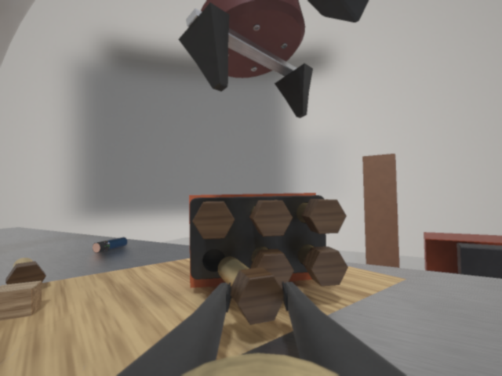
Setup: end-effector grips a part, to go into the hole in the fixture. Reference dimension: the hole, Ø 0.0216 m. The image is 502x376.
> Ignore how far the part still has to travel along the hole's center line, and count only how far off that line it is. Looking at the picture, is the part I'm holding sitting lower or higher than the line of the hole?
lower
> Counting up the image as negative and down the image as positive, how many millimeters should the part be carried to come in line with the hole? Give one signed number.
-2.6 mm
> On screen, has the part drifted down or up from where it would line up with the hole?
Down
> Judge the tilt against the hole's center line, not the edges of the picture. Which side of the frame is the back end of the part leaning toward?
Right
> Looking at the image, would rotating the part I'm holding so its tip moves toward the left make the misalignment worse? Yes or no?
Yes
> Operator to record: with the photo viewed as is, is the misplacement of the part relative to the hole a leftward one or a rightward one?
Rightward
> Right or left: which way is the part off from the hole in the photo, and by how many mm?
Right, 12.7 mm
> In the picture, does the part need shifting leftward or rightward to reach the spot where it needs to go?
It needs shifting leftward.
